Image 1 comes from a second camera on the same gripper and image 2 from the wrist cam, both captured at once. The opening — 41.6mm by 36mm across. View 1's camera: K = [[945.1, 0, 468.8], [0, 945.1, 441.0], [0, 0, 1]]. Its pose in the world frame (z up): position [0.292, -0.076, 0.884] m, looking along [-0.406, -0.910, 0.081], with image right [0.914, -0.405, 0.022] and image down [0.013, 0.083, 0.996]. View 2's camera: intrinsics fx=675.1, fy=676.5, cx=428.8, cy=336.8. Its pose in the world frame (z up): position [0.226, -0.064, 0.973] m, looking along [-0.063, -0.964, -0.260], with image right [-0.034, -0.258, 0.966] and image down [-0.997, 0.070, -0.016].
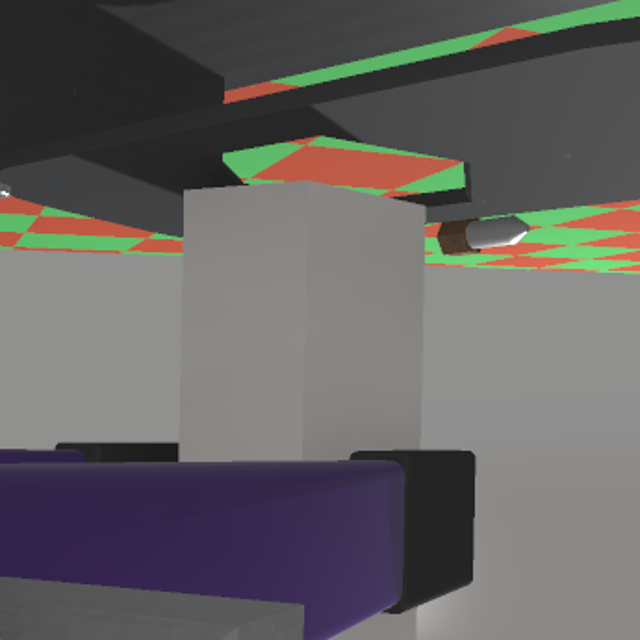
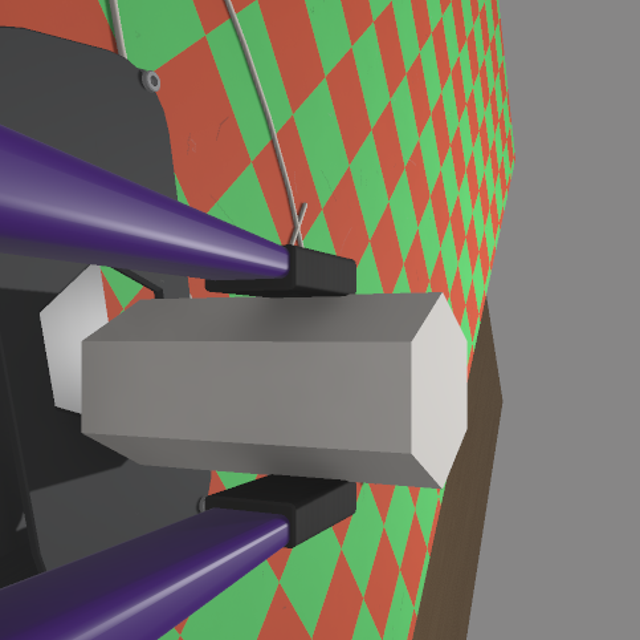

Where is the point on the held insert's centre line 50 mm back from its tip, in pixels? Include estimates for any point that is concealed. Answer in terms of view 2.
(318, 387)
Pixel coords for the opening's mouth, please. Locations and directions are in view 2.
(114, 343)
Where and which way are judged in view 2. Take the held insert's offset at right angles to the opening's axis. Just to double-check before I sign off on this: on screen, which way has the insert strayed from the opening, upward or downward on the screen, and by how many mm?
Downward, 9.3 mm
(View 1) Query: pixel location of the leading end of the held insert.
(307, 213)
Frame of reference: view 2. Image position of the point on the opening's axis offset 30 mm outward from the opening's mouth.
(217, 344)
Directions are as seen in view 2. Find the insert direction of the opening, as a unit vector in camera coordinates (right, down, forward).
[-0.94, 0.00, 0.34]
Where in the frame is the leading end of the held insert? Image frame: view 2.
(140, 382)
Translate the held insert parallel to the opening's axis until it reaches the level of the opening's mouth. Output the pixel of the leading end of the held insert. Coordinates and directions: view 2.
(130, 381)
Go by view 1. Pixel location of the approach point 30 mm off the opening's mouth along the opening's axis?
(341, 380)
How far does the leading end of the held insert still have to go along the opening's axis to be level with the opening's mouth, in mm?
3.1 mm
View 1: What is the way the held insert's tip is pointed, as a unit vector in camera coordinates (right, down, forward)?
[0.02, -1.00, -0.01]
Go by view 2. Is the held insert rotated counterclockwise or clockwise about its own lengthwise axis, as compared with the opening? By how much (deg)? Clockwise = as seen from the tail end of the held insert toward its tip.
clockwise, 11°
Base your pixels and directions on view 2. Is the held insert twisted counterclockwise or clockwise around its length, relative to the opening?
clockwise
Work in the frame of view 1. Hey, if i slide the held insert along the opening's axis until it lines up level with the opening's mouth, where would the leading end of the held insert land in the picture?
(307, 194)
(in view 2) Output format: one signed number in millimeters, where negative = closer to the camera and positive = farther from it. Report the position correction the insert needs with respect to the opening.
-5.8
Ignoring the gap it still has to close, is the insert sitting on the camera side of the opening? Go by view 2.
No
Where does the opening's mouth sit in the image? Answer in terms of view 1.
(345, 181)
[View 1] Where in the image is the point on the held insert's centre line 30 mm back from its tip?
(303, 401)
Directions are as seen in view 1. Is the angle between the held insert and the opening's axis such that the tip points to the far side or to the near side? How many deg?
0°
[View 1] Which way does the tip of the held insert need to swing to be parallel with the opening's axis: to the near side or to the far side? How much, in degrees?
0°
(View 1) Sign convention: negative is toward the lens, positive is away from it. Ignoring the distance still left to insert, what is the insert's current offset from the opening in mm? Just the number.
9.3
